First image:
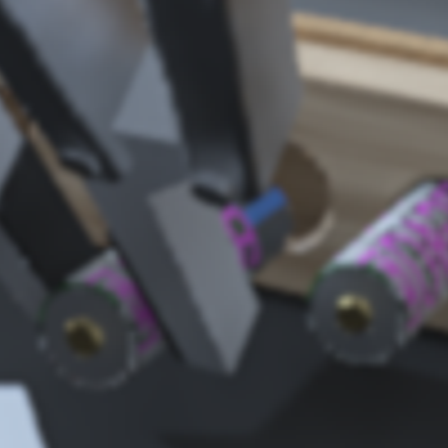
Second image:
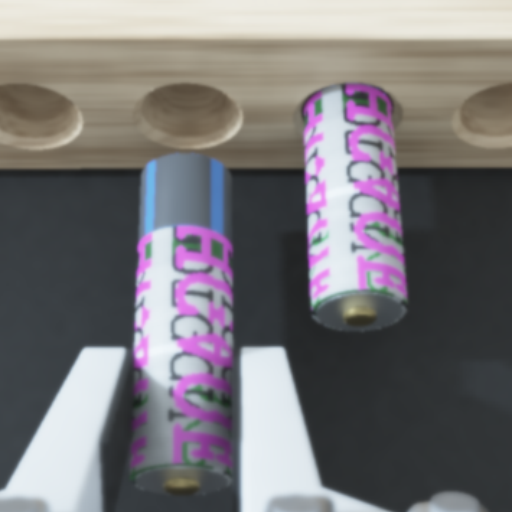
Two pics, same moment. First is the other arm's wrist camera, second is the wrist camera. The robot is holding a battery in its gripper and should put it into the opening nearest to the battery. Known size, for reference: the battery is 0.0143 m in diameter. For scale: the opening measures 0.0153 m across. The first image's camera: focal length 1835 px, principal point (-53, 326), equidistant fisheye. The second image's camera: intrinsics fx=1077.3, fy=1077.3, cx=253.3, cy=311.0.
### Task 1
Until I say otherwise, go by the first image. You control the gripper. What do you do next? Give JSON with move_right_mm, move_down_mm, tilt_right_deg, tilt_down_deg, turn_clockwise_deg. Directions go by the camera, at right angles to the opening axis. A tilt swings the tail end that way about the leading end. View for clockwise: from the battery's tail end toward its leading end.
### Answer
{"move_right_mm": 0.0, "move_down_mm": -0.1, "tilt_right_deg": 0, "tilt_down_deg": 0, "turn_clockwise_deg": 0}
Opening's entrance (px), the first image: (279, 195)
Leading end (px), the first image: (248, 218)
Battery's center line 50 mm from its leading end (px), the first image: (86, 336)
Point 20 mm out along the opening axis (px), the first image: (225, 235)
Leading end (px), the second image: (186, 177)
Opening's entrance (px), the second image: (187, 117)
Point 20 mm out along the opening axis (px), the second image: (185, 223)
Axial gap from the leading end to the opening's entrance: 11.5 mm
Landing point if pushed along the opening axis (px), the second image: (187, 117)
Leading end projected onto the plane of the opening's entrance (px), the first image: (279, 196)
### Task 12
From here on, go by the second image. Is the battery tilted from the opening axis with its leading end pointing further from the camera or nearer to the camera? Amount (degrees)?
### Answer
0 degrees
